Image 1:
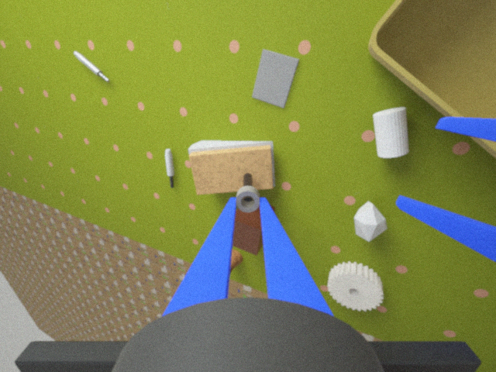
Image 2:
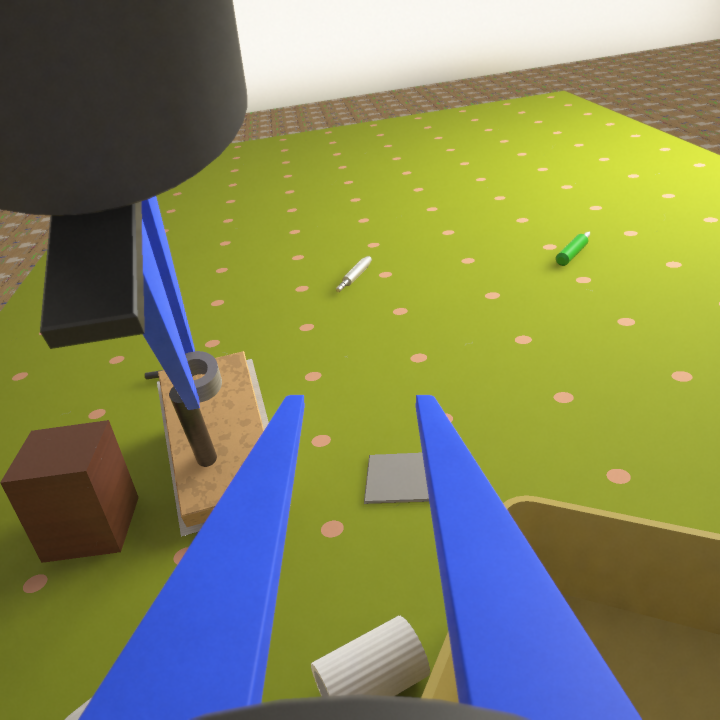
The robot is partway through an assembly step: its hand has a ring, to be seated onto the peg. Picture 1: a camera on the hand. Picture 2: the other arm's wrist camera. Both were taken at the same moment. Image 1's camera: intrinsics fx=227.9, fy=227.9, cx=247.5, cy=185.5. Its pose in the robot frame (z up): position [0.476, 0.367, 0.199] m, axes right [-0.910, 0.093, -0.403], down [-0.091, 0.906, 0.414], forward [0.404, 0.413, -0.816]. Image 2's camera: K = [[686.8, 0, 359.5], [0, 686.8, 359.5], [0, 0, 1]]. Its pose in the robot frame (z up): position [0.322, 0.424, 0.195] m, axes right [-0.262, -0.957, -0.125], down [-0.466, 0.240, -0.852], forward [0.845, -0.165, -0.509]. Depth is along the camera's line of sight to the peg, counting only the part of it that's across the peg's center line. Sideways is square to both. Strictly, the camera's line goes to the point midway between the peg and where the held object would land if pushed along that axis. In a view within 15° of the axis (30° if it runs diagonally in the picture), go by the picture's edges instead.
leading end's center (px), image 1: (248, 196)
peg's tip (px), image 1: (247, 202)
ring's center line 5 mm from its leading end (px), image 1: (247, 199)
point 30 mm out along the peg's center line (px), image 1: (247, 225)
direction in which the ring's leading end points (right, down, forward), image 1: [0.04, -0.41, 0.91]
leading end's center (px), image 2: (199, 384)
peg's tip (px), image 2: (181, 392)
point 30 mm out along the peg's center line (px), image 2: (160, 342)
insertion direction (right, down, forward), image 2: [0.01, 0.59, 0.81]
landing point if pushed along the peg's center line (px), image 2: (201, 390)
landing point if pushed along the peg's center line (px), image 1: (248, 193)
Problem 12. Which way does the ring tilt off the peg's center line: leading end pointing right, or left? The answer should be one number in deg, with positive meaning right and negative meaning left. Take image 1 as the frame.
2.2
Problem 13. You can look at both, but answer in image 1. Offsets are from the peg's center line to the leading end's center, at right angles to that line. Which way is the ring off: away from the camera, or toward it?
toward
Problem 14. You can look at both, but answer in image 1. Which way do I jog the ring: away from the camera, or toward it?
away
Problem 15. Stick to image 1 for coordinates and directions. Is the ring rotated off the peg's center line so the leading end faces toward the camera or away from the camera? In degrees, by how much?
away, 0.3°
